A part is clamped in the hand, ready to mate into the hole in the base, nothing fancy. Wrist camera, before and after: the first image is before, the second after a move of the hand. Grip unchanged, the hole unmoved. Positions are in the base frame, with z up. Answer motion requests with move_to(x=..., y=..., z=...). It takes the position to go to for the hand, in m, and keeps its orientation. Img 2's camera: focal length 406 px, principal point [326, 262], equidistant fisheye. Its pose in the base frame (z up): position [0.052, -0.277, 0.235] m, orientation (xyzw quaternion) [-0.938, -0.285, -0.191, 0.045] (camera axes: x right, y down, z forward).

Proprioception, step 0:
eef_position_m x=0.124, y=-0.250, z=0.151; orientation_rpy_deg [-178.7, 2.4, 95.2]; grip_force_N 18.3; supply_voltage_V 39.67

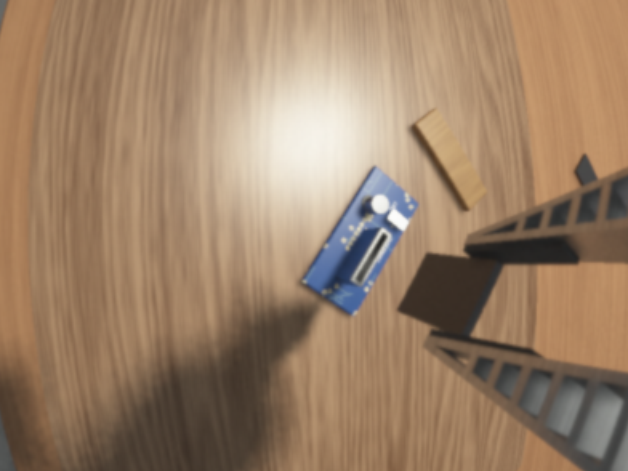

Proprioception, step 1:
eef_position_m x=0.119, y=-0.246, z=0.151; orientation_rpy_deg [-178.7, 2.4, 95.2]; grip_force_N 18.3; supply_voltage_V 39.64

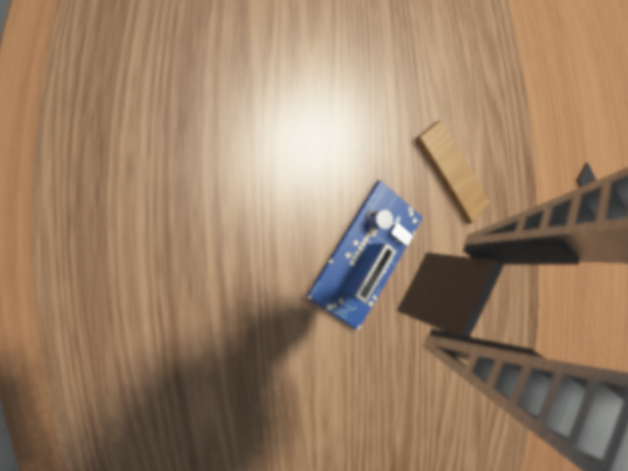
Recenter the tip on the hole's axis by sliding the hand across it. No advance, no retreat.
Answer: move_to(x=0.119, y=-0.244, z=0.151)
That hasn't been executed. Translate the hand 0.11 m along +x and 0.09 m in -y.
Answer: move_to(x=0.229, y=-0.336, z=0.151)
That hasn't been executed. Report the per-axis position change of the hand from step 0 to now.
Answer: x=-0.005, y=0.004, z=0.000
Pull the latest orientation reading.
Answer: [-178.7, 2.4, 95.2]
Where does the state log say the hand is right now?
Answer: x=0.119, y=-0.246, z=0.151
